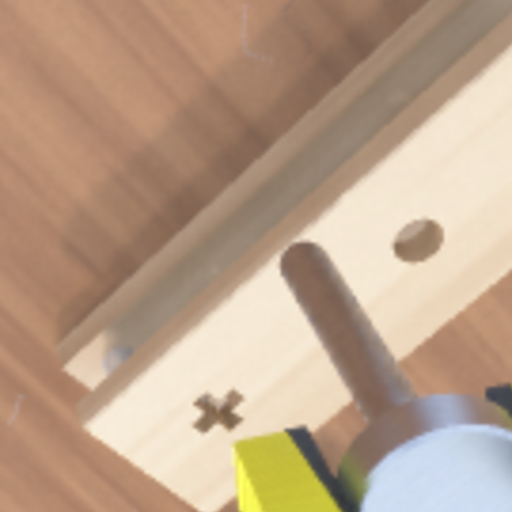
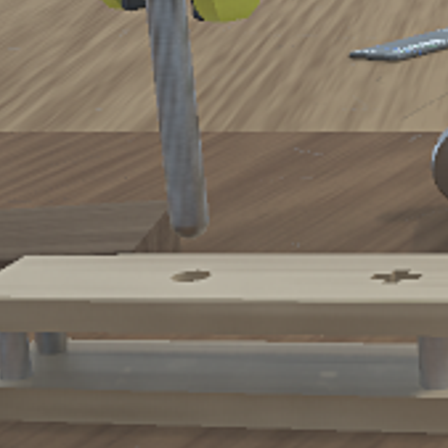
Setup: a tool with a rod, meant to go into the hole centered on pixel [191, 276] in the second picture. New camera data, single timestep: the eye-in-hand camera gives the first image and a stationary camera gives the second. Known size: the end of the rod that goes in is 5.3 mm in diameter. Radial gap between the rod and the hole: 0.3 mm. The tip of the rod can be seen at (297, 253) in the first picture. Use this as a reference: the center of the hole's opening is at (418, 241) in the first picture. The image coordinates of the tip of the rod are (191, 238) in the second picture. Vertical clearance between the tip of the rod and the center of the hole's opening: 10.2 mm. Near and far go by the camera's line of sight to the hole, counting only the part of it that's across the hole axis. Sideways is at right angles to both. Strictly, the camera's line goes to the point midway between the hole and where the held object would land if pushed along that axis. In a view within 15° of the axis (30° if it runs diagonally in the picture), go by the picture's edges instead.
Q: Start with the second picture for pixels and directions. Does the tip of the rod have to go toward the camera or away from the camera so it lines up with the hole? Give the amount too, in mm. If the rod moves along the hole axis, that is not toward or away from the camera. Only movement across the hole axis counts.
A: 18.7 mm away
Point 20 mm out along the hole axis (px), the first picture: (485, 332)
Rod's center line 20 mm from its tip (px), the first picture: (357, 352)
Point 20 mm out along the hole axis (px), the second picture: (176, 141)
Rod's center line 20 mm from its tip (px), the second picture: (175, 93)
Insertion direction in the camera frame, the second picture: [0.10, 0.96, 0.25]
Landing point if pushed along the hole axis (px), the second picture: (199, 310)
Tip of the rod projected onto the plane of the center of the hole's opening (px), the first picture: (270, 209)
